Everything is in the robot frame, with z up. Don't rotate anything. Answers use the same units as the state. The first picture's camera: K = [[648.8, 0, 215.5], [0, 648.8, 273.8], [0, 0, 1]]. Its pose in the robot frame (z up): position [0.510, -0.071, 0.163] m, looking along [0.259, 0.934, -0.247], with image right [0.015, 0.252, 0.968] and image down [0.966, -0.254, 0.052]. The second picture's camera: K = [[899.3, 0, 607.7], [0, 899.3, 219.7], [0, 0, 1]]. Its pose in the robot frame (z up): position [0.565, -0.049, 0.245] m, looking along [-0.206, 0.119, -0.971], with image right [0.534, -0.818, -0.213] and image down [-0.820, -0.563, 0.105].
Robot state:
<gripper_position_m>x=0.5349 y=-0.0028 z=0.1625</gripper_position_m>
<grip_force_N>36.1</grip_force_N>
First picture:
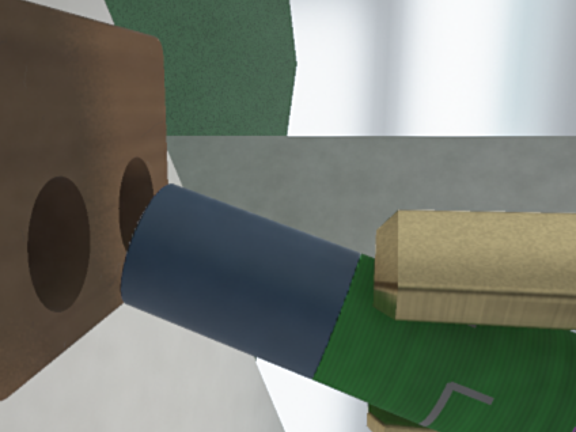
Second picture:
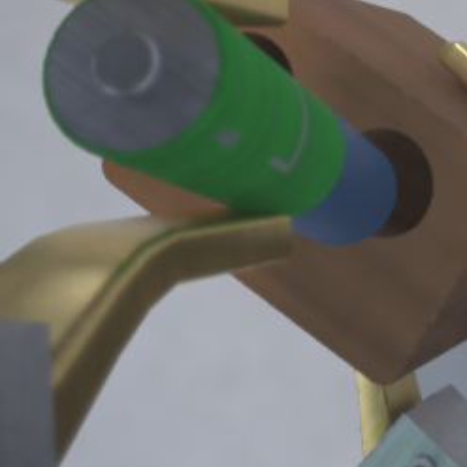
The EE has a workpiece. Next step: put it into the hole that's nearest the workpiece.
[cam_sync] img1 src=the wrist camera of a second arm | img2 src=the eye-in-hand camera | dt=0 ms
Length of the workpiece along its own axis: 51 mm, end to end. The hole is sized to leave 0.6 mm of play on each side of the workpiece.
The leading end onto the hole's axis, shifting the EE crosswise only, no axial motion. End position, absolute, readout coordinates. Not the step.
x=0.5354 y=-0.0028 z=0.1625
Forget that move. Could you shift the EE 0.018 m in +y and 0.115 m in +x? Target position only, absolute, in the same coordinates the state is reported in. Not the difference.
x=0.6499 y=0.0152 z=0.1625
